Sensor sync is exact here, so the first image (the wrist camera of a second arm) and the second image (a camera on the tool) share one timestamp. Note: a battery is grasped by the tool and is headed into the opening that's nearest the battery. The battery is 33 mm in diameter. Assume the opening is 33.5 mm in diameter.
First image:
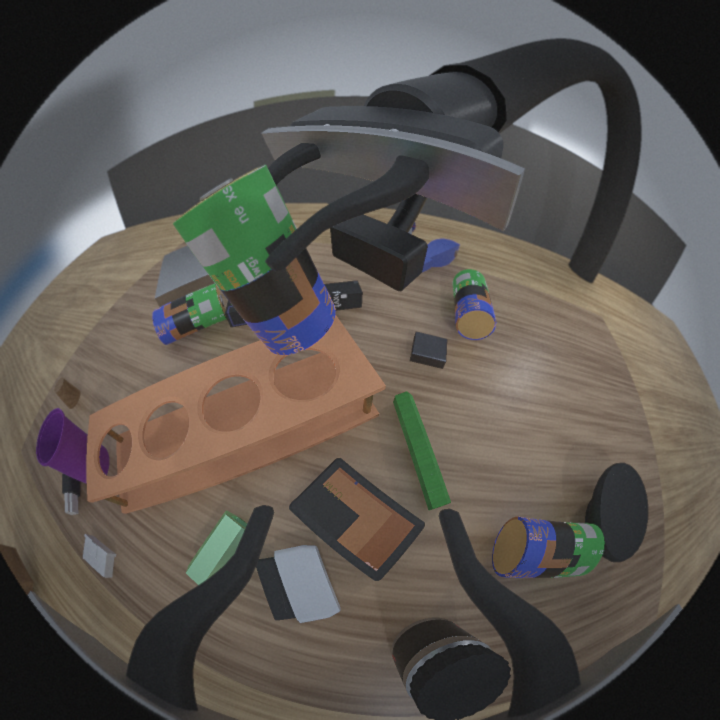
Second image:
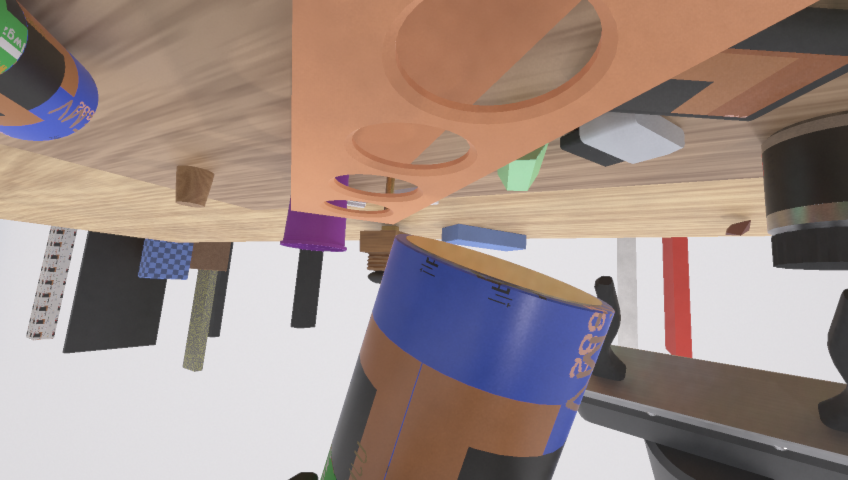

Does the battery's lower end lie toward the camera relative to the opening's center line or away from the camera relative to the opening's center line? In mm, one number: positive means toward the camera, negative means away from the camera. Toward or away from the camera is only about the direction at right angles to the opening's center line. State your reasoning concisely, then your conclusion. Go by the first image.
The first image: tip at (298, 323), opening at (303, 370)
The second image: tip at (498, 265), opening at (491, 71)
Let g be the gap along the axis, d the offset away from the first image's camera, and s the offset to the right in the first image
s ≈ 2.1 mm
In the first image it looks 19.1 mm out along the axis: 0.61 g + 0.79 d - 0.01 s = 19.1
In the second image it looks 26.8 mm out along the axis: 0.82 g - 0.38 d - 0.42 s = 26.8
Solving: g = 33.1 mm, d = -1.4 mm
Answer: +1.4
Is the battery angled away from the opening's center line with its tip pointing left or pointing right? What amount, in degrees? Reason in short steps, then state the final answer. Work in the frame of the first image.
Tip at (298, 323)
50 mm back along its center line: (233, 218)
If it were straight, that would be at (281, 204)
The difference has a component of 51.1 px left
At about 3.24 px/mm, that's 51.1 / 3.24 = 15.8 mm
Its rear end leans asin(15.8 / 50) = 18° that way, so its tip points right
Answer: Right, 18°
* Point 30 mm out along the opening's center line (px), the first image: (294, 328)
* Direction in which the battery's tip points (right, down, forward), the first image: [0.29, 0.58, 0.76]
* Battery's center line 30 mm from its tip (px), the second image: (439, 440)
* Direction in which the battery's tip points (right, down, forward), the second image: [0.30, -0.95, -0.09]
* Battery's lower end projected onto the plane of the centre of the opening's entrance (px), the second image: (506, 67)
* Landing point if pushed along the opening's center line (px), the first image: (308, 371)
